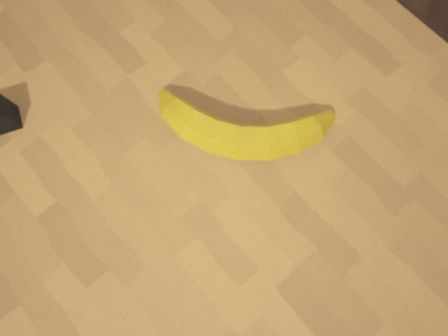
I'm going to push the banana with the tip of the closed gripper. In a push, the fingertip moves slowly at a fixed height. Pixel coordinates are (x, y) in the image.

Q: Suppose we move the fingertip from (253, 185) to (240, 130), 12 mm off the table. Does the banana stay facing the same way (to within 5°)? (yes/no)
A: yes
